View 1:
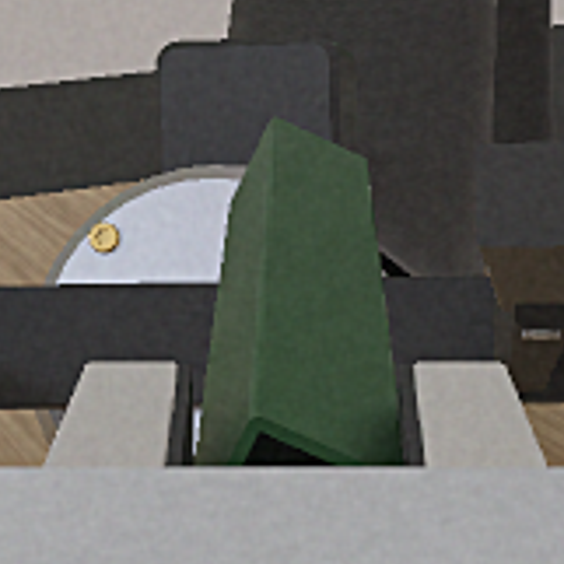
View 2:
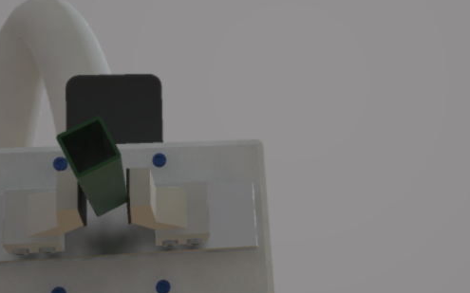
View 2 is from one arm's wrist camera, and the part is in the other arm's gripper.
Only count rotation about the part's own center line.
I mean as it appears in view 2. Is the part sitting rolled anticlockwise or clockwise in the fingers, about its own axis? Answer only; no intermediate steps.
Anticlockwise
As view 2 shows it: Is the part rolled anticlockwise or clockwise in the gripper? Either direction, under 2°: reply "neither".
Anticlockwise
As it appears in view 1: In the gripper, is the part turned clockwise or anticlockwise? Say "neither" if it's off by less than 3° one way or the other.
Clockwise
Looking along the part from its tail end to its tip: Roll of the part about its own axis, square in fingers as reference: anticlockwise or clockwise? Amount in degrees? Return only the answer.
25° clockwise
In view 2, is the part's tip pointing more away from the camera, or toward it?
Toward
